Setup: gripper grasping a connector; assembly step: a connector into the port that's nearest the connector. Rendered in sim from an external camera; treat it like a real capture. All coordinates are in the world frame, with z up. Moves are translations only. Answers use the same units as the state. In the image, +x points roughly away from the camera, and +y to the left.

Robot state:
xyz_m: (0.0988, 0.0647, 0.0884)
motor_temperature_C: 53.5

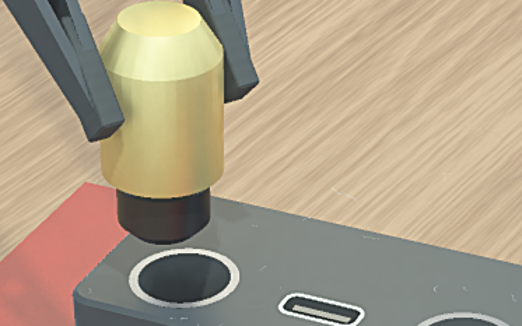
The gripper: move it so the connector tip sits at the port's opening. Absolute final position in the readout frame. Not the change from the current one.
(0.0983, 0.0613, 0.0766)

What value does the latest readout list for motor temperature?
53.5 C

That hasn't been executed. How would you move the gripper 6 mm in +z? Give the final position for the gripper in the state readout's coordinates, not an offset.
(0.0988, 0.0647, 0.0944)
